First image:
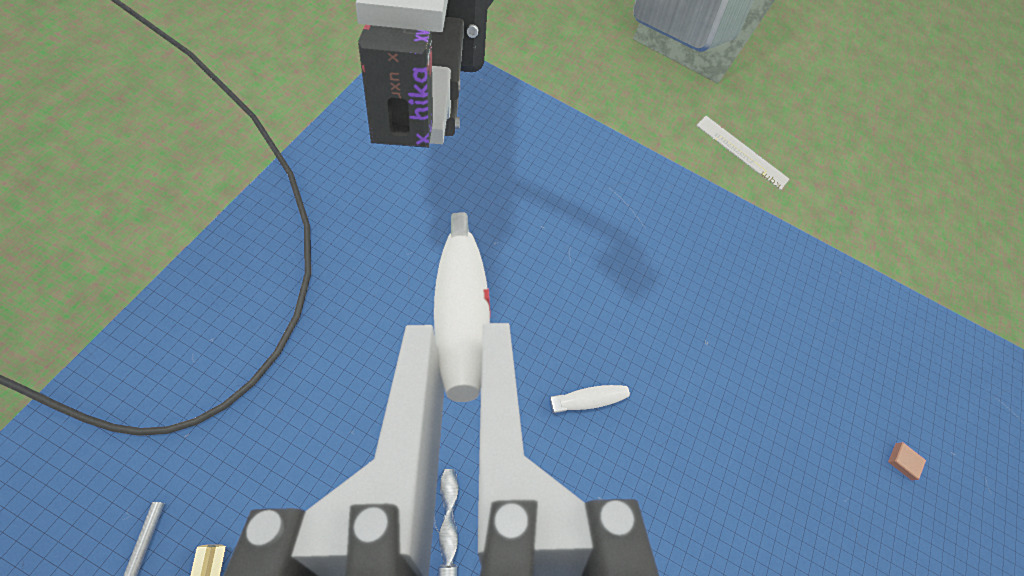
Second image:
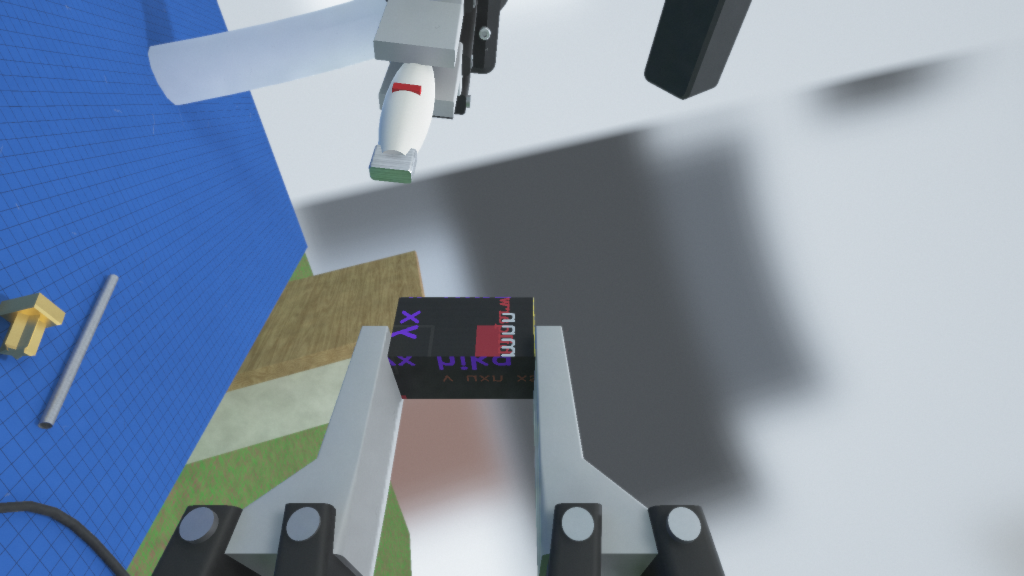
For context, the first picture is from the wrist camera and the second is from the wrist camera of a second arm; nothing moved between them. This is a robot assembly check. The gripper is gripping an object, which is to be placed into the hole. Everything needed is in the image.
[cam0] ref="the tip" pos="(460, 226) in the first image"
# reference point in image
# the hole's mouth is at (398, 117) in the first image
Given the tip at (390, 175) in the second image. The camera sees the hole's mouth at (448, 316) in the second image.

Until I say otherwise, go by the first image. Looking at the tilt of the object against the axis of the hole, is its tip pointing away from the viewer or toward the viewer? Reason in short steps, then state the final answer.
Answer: Tip at (460, 226)
50 mm back along its center line: (462, 392)
If it were straight, that would be at (448, 395)
The difference has a component of 3.5 px toward the viewer
At about 2.57 px/mm, that's 3.5 / 2.57 = 1.4 mm
Its back end leans asin(1.4 / 50) = 2° that way, so its tip points away from the viewer
=> Away

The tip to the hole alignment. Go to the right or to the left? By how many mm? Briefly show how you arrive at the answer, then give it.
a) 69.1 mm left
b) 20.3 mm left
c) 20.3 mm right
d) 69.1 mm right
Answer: Tip at (460, 226), hole at (398, 117)
Gap along the axis ≈ 27.3 mm
Pushed straight in, it lands at (465, 165)
Its miss has a component of 72.4 px to the right
Scale that way ≈ 3.56 px/mm
Offset = 72.4 / 3.56 = 20.3 mm
=> b

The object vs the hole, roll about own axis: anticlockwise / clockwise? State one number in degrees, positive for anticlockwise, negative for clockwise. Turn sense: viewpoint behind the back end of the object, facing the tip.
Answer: 7

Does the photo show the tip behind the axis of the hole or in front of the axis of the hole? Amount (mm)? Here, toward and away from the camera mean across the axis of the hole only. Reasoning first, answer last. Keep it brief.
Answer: The first image: tip at (460, 226), hole at (398, 117)
The second image: tip at (390, 175), hole at (448, 316)
Let g be the gap along the axis, d the offset away from the first image's camera, and s the offset to the right in the first image
s ≈ 20.3 mm
In the first image it looks 21.7 mm out along the axis: 0.53 g + 0.84 d - 0.11 s = 21.7
In the second image it looks 31.3 mm out along the axis: 0.79 g - 0.19 d + 0.58 s = 31.3
Solving: g = 27.4 mm, d = 11.2 mm
=> Behind, 11.2 mm

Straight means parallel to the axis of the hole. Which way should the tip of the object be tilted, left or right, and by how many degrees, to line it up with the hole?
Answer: Right, 3 degrees

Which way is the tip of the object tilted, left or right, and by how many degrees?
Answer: Left, 3 degrees
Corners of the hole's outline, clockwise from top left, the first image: (386, 97), (407, 98), (410, 136), (390, 135)
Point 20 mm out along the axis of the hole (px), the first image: (388, 160)
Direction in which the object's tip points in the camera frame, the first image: [-0.08, -0.75, 0.66]
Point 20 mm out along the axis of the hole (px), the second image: (455, 254)
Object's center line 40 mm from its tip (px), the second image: (415, 83)
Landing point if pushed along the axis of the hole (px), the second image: (368, 258)

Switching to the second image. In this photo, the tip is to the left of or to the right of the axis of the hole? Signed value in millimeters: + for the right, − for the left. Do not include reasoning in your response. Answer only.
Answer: -18.5

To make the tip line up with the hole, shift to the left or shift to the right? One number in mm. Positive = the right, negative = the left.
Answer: 18.5
